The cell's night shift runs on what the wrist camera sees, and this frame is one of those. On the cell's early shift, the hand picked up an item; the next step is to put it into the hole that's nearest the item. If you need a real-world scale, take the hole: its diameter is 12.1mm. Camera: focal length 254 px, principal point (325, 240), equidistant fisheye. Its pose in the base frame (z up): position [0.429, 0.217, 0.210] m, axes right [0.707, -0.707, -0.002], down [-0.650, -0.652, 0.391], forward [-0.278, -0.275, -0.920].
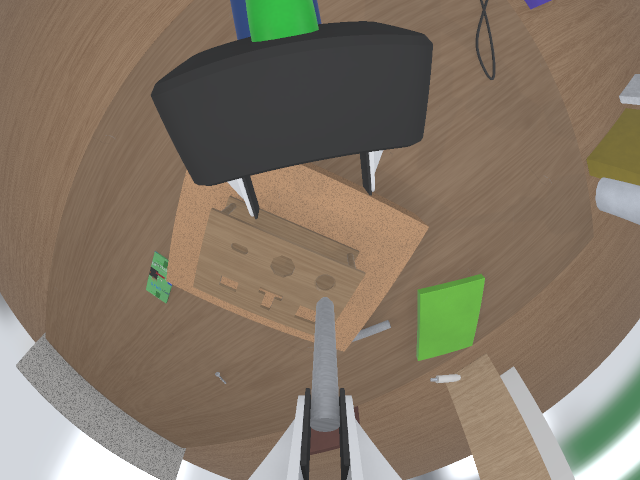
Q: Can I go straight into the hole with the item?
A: Not yet. Tilt the item's tail end 5° to the far side, pivoting on its leading end. Shift the item 4.7 mm to the far side. Then slide it straight in.
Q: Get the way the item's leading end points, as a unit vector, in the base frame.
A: [-0.06, -0.06, -1.00]
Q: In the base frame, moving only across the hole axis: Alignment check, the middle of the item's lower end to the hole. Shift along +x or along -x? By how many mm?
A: 3.3 mm -x
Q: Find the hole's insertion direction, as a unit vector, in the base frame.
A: [0.00, 0.00, -1.00]
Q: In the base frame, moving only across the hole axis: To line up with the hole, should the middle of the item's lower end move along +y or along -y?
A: -y
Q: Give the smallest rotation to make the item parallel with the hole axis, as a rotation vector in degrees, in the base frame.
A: [3, -4, 0]
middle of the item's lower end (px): (325, 300)
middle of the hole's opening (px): (325, 283)
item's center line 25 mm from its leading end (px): (325, 327)
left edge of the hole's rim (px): (315, 283)
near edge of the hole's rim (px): (325, 275)
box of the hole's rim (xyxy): [315, 275, 334, 291]
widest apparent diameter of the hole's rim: 18 px
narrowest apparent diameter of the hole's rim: 15 px
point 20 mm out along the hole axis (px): (325, 302)
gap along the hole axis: 24.7 mm
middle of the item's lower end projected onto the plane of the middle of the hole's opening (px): (325, 277)
